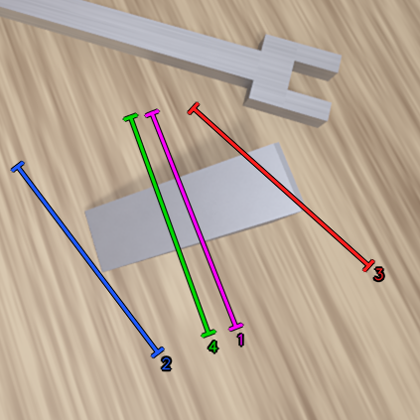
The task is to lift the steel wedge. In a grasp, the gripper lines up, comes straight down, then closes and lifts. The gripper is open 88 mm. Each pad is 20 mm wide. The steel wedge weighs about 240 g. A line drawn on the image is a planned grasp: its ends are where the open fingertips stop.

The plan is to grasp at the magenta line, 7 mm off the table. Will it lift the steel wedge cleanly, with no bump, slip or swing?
Yes.
